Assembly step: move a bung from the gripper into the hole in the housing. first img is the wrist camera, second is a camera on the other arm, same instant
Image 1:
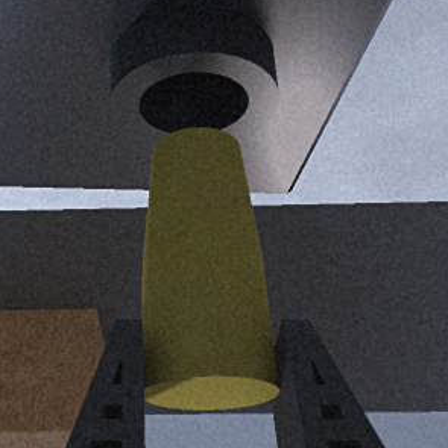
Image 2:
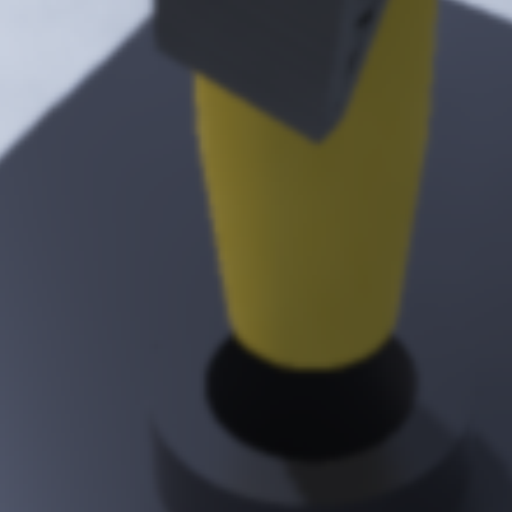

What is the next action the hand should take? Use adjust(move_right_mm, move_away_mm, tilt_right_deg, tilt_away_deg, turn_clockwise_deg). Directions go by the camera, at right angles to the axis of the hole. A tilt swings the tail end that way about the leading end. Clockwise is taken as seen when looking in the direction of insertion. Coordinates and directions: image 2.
adjust(-0.2, 0.1, 0, 0, 0)
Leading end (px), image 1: (196, 151)
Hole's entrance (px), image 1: (193, 105)
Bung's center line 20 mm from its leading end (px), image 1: (202, 259)
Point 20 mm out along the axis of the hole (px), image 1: (199, 206)
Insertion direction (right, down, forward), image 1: [0.00, -0.89, 0.46]
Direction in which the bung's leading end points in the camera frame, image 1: [0.00, -0.88, 0.47]
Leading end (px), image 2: (313, 307)
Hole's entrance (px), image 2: (311, 383)
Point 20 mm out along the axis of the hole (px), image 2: (310, 218)
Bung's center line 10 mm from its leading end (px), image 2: (313, 223)
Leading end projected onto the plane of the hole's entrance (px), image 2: (313, 384)
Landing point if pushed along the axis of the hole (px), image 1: (193, 104)
